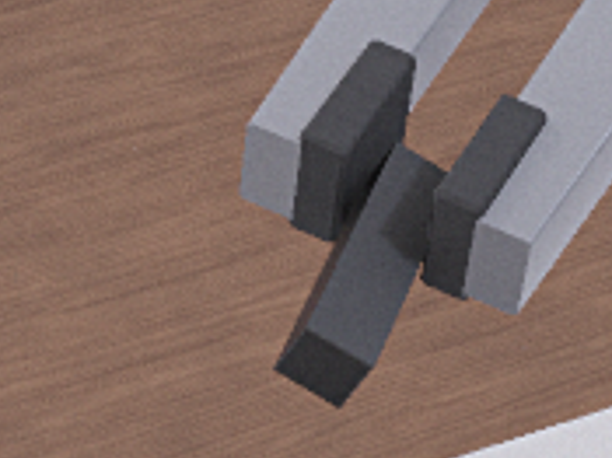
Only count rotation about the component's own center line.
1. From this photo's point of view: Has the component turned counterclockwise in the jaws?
No
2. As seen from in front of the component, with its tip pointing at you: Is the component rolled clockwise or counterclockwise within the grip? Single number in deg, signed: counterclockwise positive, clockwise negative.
-20
